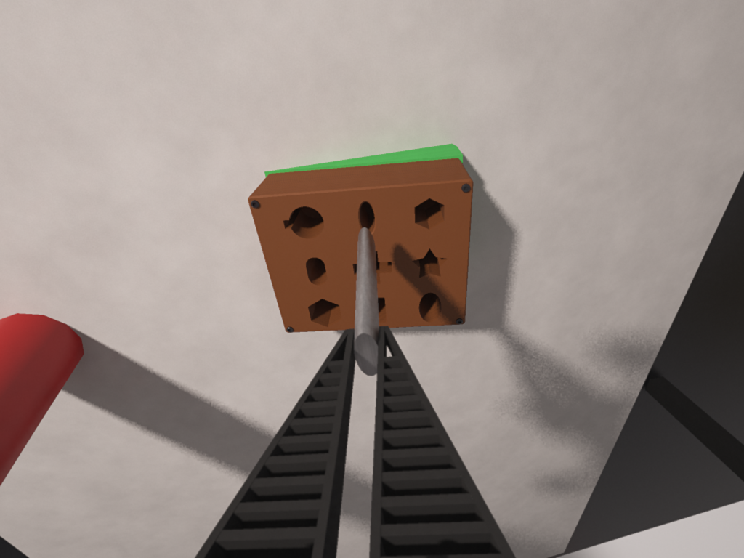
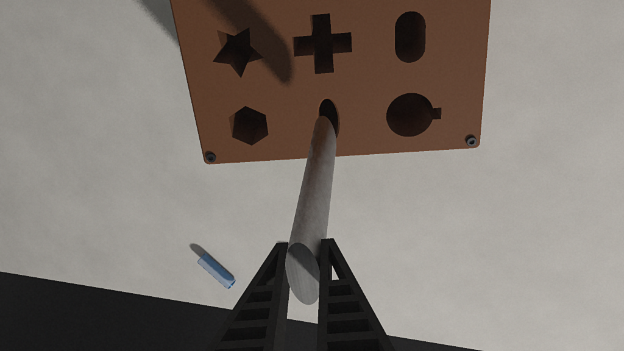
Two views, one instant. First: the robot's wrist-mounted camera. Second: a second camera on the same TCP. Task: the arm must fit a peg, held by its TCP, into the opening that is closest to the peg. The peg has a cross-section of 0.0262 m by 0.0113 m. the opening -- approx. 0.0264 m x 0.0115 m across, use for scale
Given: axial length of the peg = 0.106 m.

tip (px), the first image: [366, 244]
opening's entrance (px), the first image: [367, 218]
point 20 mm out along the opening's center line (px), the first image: [365, 230]
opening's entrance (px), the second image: [328, 120]
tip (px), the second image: [325, 139]
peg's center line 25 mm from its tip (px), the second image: [321, 161]
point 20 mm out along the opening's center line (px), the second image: [327, 134]
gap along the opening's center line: 34.9 mm
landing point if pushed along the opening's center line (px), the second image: [326, 114]
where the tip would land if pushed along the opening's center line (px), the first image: [368, 223]
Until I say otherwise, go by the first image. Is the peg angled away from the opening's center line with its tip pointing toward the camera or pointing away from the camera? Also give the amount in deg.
away, 1°
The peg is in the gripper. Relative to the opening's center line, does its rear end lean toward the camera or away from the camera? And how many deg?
toward, 1°
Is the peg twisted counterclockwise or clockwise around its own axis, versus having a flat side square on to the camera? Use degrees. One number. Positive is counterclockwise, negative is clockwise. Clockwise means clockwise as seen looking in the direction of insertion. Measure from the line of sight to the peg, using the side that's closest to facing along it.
8
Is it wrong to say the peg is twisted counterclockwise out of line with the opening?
No
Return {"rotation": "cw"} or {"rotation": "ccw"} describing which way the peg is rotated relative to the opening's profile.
{"rotation": "ccw"}
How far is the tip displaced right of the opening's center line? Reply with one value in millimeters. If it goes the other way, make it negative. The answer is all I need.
1.6
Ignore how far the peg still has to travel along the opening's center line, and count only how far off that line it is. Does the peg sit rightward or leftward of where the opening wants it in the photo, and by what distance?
Rightward, 1.6 mm
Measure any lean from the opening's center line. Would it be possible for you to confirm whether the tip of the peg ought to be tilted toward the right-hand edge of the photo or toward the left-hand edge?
It ought to be tilted toward the right-hand edge.
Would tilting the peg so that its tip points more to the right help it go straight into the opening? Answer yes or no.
yes
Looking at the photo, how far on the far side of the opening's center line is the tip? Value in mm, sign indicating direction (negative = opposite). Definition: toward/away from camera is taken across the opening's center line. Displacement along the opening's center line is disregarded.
3.8
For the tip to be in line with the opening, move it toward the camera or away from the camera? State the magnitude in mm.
toward, 3.8 mm
